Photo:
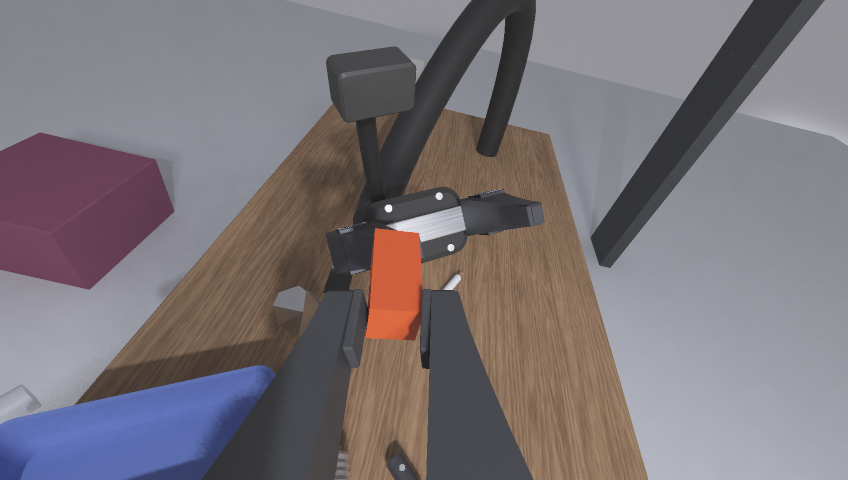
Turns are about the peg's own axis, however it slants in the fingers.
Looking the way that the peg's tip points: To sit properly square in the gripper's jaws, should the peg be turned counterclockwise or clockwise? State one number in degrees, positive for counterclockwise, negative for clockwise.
13.4
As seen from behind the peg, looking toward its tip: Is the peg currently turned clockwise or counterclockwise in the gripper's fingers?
clockwise
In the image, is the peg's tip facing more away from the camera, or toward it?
away
